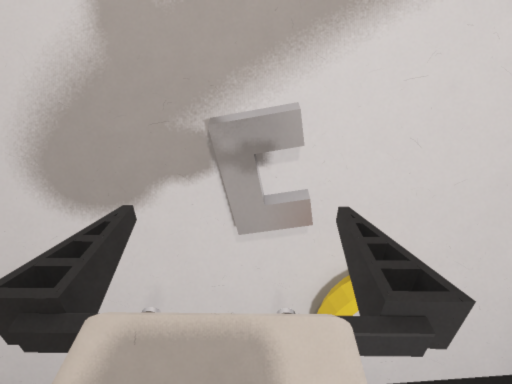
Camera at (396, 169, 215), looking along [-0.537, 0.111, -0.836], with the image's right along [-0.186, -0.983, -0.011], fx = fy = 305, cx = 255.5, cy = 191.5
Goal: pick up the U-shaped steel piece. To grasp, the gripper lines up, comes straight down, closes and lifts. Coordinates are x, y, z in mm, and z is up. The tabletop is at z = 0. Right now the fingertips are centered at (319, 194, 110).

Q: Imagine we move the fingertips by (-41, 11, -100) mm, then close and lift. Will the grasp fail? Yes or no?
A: No
